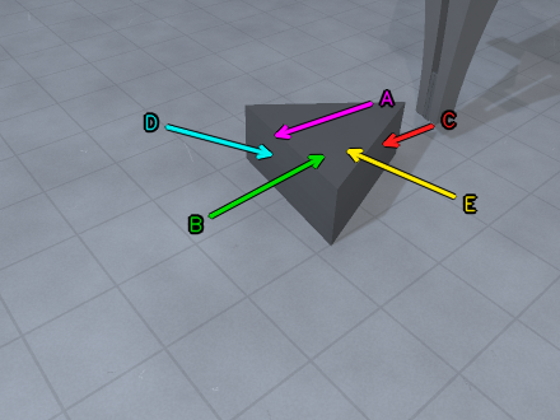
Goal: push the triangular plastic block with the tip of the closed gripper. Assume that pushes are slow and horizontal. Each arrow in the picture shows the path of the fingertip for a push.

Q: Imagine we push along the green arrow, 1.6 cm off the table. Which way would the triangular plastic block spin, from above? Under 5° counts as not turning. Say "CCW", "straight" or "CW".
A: straight
